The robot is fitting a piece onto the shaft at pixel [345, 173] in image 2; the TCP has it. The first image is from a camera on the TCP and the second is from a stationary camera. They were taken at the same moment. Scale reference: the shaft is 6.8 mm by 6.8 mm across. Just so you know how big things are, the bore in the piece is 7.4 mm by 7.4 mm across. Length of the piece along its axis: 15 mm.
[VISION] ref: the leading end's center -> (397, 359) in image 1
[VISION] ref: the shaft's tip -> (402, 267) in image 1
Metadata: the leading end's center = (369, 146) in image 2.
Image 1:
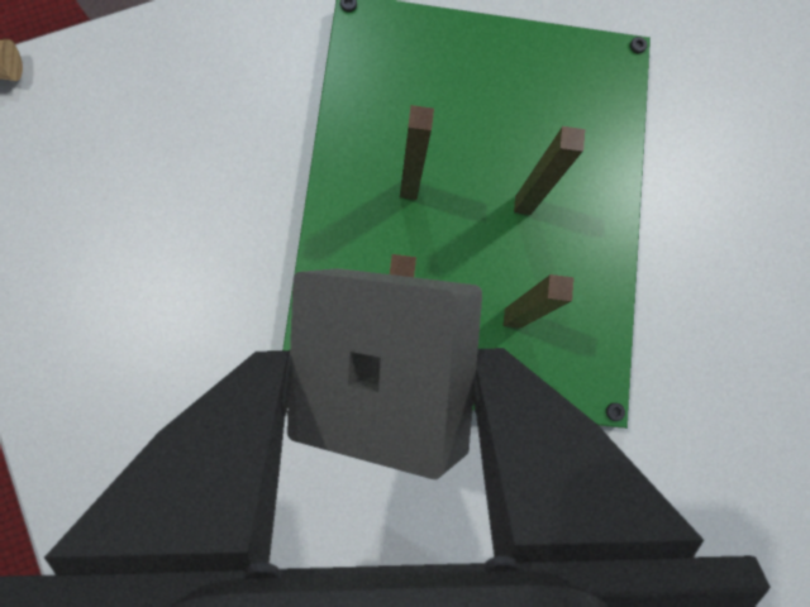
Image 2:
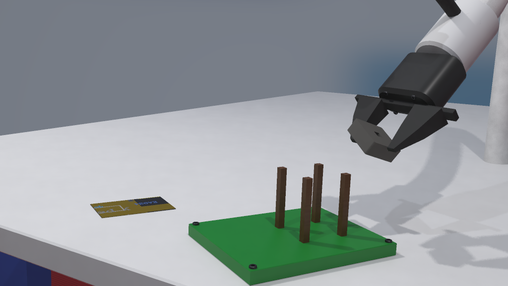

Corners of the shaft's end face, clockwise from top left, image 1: (391, 253), (416, 257), (413, 281), (388, 277)
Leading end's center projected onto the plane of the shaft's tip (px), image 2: (367, 171)

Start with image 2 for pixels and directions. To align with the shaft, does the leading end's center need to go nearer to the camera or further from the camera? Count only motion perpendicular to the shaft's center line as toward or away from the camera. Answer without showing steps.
Nearer

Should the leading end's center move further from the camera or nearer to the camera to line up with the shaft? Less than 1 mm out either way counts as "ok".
Nearer
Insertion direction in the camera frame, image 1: [-0.06, 0.16, 0.99]
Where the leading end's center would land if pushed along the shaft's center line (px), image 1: (394, 366)
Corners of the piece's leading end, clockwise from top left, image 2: (346, 129), (372, 138), (391, 163), (365, 154)
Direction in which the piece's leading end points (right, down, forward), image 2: [-0.52, 0.75, 0.41]
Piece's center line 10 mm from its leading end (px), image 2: (375, 138)
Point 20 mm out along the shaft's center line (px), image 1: (406, 249)

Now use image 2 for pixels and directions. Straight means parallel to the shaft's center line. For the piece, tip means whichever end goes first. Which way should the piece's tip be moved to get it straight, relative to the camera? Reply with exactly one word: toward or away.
toward

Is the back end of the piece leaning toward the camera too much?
Yes
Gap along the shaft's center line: 25.0 mm

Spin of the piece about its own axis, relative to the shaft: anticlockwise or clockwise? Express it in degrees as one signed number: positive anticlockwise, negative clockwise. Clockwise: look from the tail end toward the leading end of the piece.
-1

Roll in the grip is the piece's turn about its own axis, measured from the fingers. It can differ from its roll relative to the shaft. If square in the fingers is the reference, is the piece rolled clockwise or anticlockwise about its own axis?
Clockwise

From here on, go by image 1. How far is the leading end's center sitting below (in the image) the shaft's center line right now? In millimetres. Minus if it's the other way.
27.0
